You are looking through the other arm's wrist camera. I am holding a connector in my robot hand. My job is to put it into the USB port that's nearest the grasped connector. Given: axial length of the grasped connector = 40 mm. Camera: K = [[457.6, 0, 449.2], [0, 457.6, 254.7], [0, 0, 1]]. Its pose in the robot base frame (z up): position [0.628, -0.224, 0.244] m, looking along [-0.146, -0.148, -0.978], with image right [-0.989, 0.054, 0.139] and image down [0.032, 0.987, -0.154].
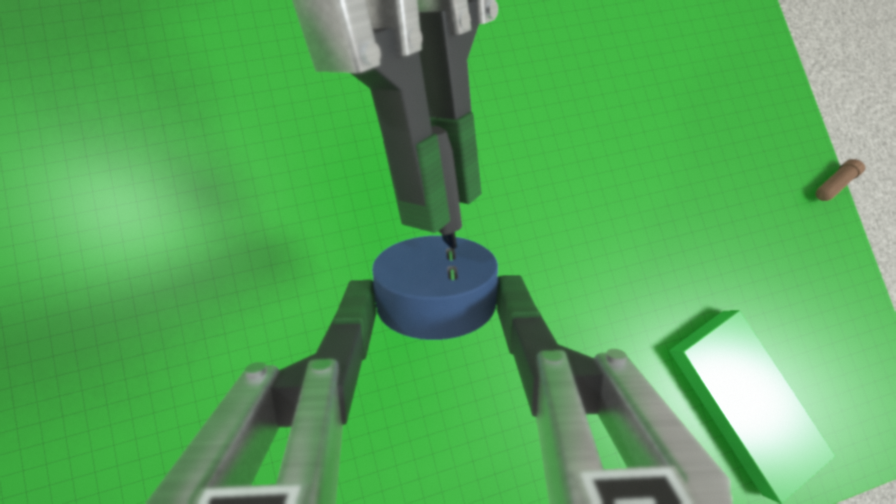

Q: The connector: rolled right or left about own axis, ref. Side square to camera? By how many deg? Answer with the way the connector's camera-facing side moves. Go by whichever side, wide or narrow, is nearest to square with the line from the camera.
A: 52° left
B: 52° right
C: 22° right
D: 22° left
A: C

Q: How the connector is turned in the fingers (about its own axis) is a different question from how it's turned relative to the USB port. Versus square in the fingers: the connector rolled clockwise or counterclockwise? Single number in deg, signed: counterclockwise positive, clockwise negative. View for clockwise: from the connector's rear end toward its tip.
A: -28

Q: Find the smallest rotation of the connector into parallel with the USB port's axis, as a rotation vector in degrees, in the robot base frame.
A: [4, -4, -6]

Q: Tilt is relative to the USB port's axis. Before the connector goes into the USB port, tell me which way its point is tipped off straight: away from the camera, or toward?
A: Away

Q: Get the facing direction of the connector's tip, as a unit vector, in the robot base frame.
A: [-0.19, 0.73, -0.65]

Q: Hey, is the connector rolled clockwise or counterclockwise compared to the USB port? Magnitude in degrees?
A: Counterclockwise, 24°

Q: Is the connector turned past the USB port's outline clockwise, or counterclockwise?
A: counterclockwise
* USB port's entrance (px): [450, 254]
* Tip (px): [449, 243]
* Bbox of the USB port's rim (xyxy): [446, 247, 455, 260]
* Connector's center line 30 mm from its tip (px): [436, 162]
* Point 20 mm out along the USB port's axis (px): [450, 200]
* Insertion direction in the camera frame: [0.01, 0.87, 0.48]
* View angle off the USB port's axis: 61°
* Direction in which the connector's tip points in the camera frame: [0.13, 0.82, 0.56]
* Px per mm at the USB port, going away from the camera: 1.4
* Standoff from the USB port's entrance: 5.0 mm
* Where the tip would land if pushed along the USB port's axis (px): [450, 256]
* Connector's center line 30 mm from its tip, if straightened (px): [448, 158]
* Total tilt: 9°
